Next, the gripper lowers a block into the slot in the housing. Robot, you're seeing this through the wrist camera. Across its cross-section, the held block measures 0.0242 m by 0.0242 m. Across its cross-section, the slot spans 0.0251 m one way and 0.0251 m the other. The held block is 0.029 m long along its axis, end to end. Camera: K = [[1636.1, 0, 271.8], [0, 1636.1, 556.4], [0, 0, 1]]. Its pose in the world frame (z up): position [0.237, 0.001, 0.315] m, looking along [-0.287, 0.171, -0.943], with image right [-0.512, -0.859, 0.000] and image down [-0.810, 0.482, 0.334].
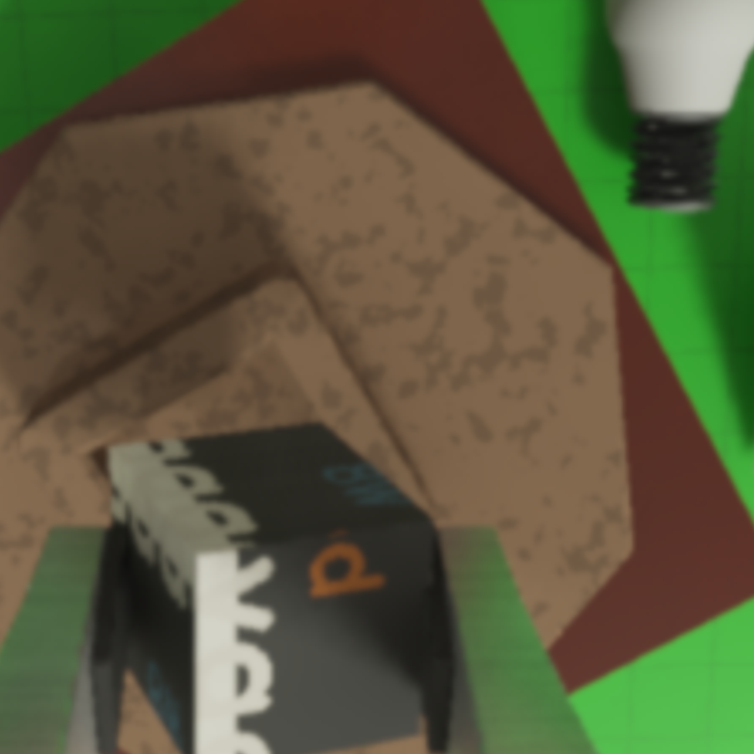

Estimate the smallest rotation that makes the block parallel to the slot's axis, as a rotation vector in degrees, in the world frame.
[-15, 16, 0]
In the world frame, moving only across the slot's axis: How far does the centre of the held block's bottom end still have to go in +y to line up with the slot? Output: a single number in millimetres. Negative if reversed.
-1.1
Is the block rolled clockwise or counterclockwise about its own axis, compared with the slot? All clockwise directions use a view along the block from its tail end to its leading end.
Clockwise
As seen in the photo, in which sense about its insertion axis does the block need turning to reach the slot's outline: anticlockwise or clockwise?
anticlockwise
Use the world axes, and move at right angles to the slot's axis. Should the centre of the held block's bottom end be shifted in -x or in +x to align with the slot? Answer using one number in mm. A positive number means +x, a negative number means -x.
-0.6
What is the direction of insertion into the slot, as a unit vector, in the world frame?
[0.00, 0.00, -1.00]
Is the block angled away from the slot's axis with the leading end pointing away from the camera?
No
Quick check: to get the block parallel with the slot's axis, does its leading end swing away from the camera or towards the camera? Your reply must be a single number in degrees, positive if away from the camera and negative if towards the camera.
4
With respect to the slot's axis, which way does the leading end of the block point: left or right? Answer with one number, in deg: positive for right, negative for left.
-22
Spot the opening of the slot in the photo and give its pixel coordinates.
(231, 490)
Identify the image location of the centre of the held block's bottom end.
(217, 534)
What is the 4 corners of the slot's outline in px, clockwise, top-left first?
(87, 455), (267, 349), (373, 524), (197, 622)
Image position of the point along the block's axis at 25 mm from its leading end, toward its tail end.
(301, 634)
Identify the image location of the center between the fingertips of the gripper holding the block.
(272, 566)
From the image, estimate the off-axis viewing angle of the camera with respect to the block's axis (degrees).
31°
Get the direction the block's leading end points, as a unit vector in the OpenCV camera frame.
[-0.36, -0.40, 0.84]
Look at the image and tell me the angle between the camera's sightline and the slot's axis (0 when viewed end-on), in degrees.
17°
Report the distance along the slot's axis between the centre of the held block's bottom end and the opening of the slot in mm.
16.4 mm
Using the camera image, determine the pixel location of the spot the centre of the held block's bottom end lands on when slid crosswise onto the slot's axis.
(228, 534)
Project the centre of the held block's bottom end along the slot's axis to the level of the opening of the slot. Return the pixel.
(221, 490)
